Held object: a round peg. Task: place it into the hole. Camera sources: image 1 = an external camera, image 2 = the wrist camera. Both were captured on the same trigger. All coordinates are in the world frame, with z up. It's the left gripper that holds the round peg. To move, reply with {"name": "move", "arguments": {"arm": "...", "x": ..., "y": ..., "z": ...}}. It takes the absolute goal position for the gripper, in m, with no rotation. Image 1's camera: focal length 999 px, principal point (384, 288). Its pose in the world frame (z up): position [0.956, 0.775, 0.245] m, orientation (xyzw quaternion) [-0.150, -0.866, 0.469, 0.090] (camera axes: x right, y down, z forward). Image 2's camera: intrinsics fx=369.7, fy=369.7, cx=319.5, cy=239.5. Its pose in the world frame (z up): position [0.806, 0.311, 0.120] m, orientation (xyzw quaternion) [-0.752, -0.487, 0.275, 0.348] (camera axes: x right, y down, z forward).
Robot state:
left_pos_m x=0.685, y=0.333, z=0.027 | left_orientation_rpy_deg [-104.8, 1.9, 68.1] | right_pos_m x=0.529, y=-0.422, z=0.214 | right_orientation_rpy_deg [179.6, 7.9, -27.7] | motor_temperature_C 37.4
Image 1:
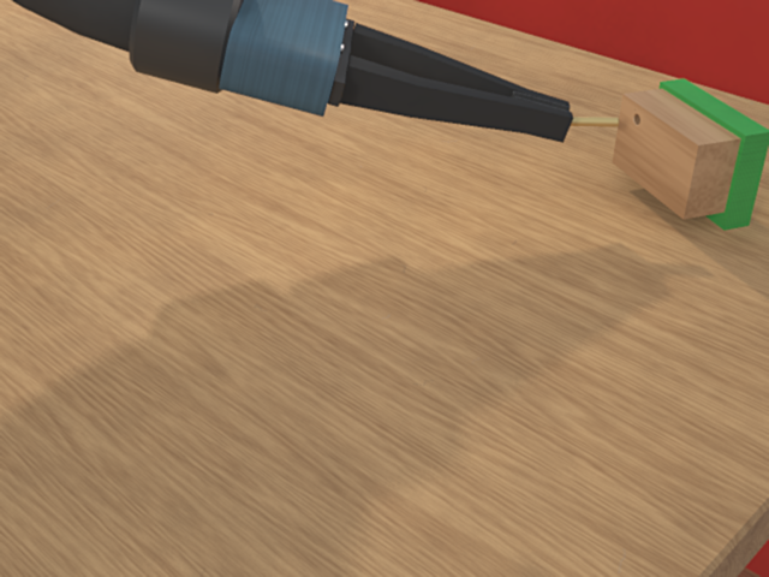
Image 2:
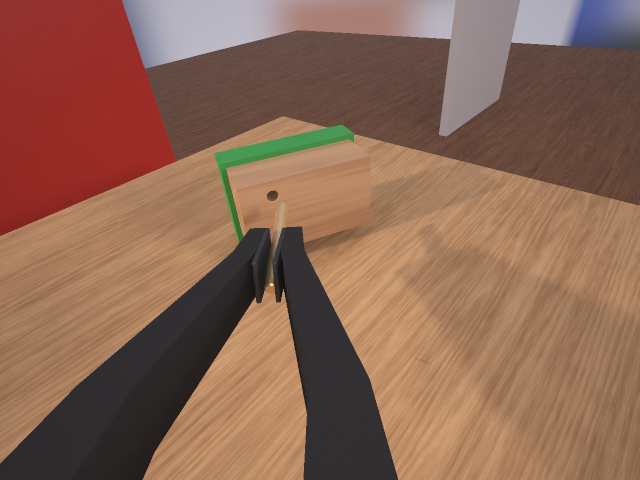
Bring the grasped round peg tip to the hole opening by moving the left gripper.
{"name": "move", "arguments": {"arm": "left", "x": 0.672, "y": 0.332, "z": 0.026}}

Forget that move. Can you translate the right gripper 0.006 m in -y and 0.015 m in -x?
{"name": "move", "arguments": {"arm": "right", "x": 0.514, "y": -0.428, "z": 0.214}}
